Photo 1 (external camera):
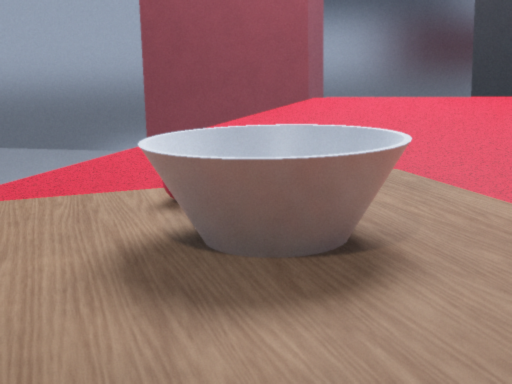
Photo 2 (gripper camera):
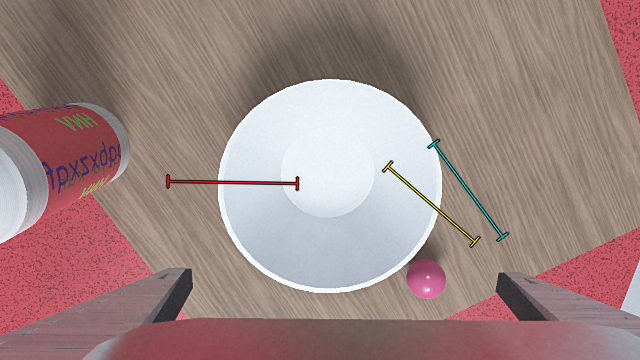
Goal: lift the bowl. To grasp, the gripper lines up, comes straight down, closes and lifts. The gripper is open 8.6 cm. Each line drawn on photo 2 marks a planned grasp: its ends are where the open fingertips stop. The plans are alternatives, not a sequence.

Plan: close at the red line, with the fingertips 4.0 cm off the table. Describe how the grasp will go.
It swings in the fingers, since they grip too far from its center of mass.

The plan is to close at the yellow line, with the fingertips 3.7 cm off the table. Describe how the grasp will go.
It swings in the fingers, since they grip too far from its center of mass.
